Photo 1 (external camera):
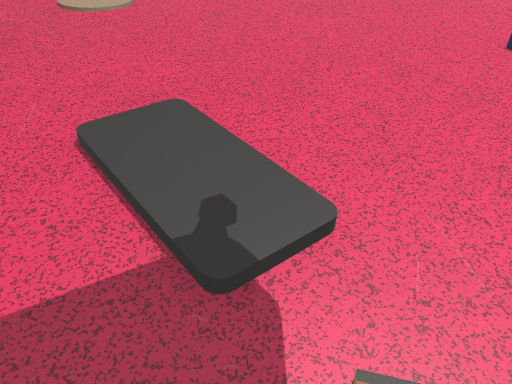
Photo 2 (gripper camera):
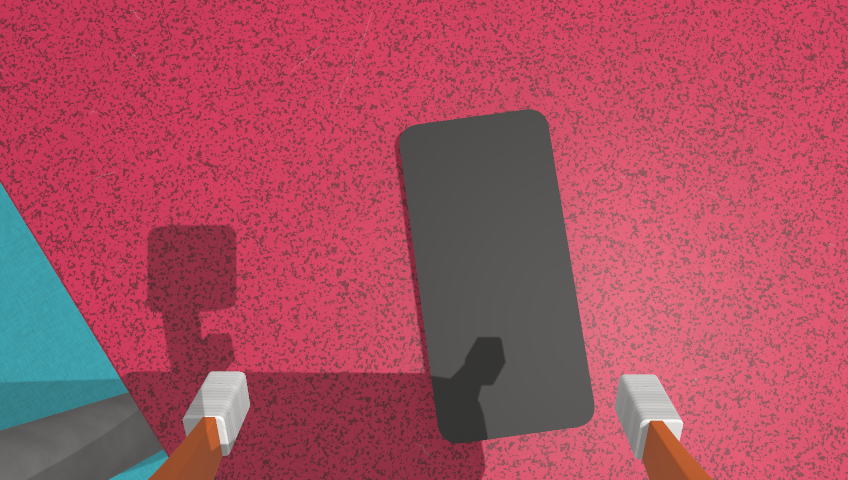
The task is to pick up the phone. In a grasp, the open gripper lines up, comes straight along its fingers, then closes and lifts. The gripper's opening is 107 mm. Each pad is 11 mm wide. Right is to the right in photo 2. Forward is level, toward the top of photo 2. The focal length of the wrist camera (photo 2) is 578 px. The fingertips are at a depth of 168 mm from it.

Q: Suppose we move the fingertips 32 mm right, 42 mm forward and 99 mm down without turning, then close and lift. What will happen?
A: It's held firmly, and lifts cleanly.

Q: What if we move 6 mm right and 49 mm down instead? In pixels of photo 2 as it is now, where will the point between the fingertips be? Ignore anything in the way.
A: (448, 370)

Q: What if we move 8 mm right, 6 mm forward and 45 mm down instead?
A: (454, 356)

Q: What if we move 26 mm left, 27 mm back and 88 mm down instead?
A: (373, 422)

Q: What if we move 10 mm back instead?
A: (431, 424)
